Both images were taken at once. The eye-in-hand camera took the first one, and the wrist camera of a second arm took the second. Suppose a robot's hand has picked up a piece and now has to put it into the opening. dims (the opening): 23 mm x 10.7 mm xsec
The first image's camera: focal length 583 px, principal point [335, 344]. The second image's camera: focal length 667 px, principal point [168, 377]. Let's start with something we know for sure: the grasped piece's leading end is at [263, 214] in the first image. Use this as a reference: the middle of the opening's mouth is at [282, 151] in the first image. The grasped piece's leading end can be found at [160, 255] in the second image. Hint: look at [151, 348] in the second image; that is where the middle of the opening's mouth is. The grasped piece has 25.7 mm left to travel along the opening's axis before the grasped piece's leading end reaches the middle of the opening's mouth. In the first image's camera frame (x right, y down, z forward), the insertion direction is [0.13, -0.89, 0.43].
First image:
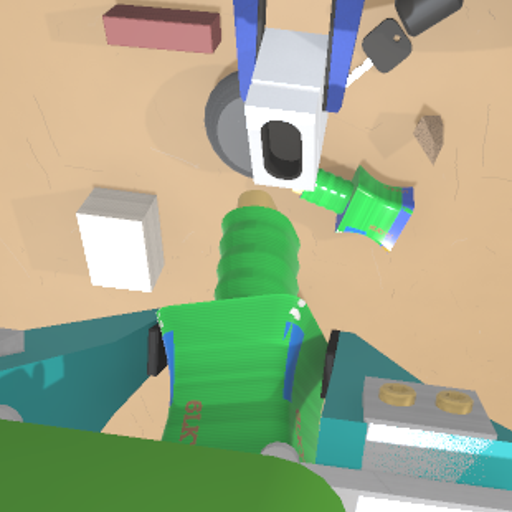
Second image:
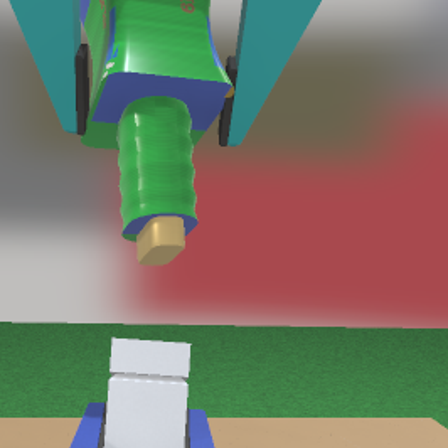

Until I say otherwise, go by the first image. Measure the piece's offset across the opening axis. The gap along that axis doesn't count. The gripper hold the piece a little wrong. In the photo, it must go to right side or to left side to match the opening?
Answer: Right side

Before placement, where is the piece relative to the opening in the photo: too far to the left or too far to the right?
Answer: It's too far to the left.

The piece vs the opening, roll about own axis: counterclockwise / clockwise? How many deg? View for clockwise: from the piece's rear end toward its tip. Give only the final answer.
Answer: counterclockwise, 15°

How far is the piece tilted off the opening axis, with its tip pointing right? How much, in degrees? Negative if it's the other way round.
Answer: -7

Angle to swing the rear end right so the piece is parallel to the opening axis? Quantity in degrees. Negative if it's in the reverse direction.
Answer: -7
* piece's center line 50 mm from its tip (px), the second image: [150, 82]
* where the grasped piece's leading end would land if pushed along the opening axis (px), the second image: [154, 348]
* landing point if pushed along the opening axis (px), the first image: [278, 145]

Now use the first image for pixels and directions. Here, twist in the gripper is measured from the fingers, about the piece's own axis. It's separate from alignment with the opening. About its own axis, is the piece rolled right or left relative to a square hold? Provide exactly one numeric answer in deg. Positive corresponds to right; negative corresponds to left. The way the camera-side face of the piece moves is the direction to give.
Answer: -15

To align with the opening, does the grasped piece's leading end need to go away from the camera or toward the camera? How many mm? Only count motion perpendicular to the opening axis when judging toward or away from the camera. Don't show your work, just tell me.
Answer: away, 2.1 mm
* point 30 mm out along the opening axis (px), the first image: [264, 231]
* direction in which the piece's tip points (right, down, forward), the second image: [0.06, 0.99, -0.09]
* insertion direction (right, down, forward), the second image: [-0.07, 0.99, -0.09]

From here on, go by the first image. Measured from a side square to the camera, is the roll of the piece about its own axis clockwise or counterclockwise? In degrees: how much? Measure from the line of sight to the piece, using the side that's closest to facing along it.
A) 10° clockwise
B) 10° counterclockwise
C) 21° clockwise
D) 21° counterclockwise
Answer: D

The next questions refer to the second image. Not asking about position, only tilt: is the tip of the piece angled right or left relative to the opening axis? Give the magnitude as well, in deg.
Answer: right, 7°
